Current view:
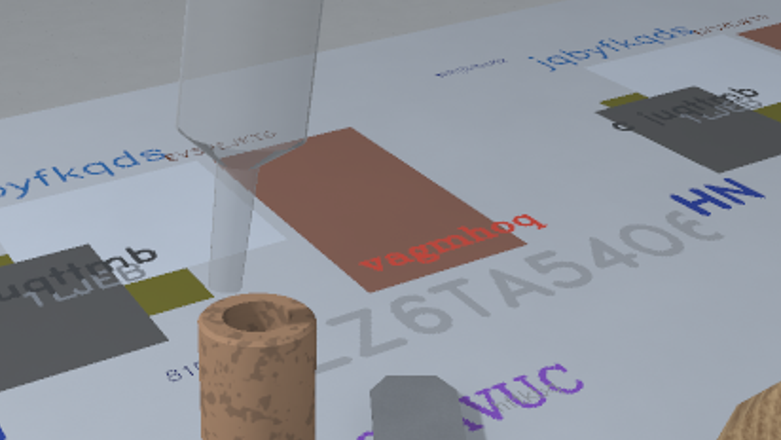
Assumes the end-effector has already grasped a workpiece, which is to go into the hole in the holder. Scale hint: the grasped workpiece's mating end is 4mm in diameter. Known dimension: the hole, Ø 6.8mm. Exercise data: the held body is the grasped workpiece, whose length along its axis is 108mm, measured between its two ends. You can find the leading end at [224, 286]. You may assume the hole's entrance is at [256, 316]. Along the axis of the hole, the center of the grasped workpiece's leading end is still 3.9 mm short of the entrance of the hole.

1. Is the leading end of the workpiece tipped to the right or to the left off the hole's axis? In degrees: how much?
left, 7°
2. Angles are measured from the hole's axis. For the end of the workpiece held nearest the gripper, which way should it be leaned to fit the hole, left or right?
left
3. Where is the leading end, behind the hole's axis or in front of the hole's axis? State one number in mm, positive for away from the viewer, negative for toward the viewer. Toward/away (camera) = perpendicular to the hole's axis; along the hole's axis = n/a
-2
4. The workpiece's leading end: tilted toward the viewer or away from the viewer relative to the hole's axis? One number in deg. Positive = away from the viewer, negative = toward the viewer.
-2
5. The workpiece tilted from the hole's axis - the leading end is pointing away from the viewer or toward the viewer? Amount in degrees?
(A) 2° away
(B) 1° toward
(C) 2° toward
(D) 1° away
C
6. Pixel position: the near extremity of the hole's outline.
[257, 331]
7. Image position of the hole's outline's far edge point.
[256, 301]
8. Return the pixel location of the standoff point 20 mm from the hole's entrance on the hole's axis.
[253, 120]
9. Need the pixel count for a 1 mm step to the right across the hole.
10.2
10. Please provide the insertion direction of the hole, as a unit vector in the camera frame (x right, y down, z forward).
[0.01, 0.94, 0.33]
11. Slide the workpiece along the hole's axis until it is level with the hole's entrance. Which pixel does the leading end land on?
[225, 324]
